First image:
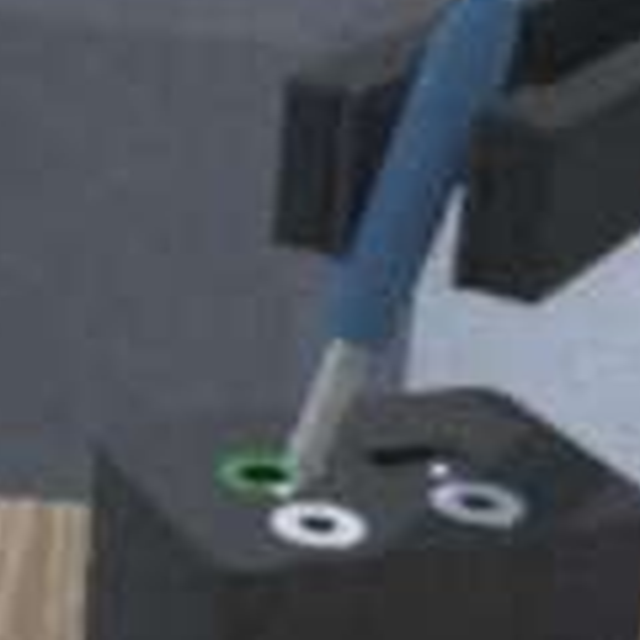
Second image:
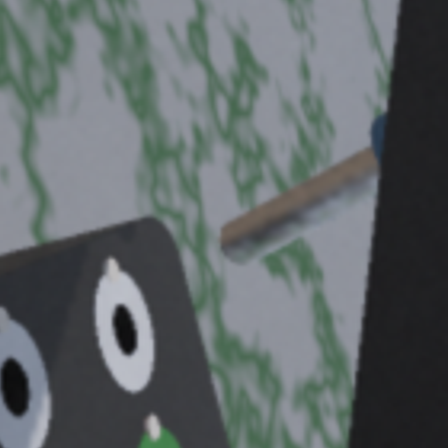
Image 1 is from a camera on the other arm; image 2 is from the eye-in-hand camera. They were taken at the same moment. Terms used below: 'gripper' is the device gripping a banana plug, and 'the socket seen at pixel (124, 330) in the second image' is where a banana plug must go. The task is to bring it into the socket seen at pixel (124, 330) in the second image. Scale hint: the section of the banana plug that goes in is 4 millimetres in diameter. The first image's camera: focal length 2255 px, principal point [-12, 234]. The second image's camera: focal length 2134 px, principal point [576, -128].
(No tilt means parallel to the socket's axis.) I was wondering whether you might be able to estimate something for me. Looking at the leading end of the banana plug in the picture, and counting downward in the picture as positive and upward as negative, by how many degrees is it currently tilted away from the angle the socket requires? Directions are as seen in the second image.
+12°

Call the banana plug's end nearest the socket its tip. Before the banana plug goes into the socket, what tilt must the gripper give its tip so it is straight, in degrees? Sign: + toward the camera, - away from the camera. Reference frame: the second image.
+11°

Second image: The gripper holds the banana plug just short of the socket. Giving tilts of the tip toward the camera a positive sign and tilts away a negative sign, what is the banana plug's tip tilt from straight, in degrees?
-11°

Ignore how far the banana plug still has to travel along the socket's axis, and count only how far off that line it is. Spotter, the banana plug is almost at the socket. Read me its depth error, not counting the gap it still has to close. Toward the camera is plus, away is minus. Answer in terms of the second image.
-5 mm

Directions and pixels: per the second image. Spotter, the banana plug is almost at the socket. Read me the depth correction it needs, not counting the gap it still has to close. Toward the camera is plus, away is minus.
+5 mm

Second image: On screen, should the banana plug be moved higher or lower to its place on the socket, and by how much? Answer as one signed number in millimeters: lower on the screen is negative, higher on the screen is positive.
-5 mm

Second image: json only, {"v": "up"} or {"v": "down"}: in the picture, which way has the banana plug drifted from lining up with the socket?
{"v": "up"}

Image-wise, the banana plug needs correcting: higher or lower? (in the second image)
Lower
